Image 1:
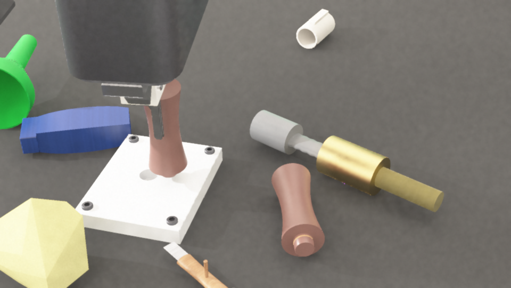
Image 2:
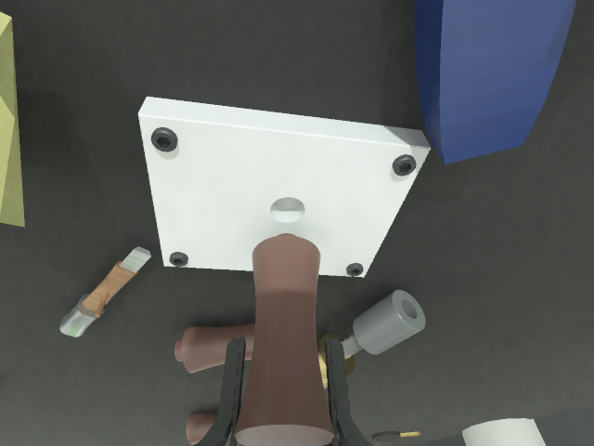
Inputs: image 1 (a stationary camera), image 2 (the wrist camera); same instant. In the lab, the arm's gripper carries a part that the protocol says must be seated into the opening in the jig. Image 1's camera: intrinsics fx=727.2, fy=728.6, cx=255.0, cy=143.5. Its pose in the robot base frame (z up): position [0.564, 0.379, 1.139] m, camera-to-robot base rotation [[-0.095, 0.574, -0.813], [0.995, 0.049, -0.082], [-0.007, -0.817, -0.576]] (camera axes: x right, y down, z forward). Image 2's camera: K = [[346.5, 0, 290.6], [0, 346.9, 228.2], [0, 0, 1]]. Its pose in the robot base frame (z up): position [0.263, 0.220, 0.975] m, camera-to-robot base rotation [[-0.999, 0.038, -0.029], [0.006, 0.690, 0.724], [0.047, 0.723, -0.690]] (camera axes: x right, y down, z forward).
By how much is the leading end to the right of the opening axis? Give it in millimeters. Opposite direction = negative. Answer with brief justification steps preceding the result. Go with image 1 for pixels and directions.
Leading end at (169, 172), opening at (148, 174)
Gap along the axis ≈ 2.8 mm
Pushed straight in, it lands at (169, 176)
Its miss has a component of 20.4 px right
Scale that way ≈ 1.88 px/mm
Offset = 20.4 / 1.88 = 10.9 mm
=> +10.9

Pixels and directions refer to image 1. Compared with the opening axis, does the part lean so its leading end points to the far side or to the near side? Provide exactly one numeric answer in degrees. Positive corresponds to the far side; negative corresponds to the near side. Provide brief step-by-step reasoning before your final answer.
If it were straight, the part would be seen about 53° from end-on
It's seen about 50° from end-on
Its back end leans 53 - 50 = 3° to the near side, so its leading end points to the far side
=> +3

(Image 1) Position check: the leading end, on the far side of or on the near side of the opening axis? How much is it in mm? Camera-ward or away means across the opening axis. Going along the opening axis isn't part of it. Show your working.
Image 1: leading end at (169, 172), opening at (148, 174)
Image 2: leading end at (286, 243), opening at (287, 210)
Let g be the gap along the axis, d the offset away from image 1's camera, and s the offset to the right in image 1
s ≈ 10.8 mm
In image 1 it looks -0.1 mm out along the axis: 0.8 g + 0.6 d - 0.01 s = -0.1
In image 2 it looks -1.0 mm across the axis (right is positive): 0.97 d + 0.23 s = -1.0
Solving: g = 2.7 mm, d = -3.6 mm
=> near side, 3.6 mm

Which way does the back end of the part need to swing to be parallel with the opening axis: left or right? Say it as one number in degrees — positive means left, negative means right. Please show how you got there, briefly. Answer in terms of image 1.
Leading end at (169, 172)
30 mm back along its center line: (164, 127)
If it were straight, that would be at (164, 125)
The difference has a component of 0.7 px left
At about 1.98 px/mm, that's 0.7 / 1.98 = 0.4 mm
Its back end leans asin(0.4 / 30) = 1° that way, so its leading end points right
=> -1
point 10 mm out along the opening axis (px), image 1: (147, 159)
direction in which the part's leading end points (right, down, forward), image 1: [0.01, 0.79, 0.61]
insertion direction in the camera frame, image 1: [0.01, 0.82, 0.58]
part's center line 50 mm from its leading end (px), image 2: (284, 418)
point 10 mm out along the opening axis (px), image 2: (289, 235)
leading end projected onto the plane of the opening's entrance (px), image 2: (286, 236)
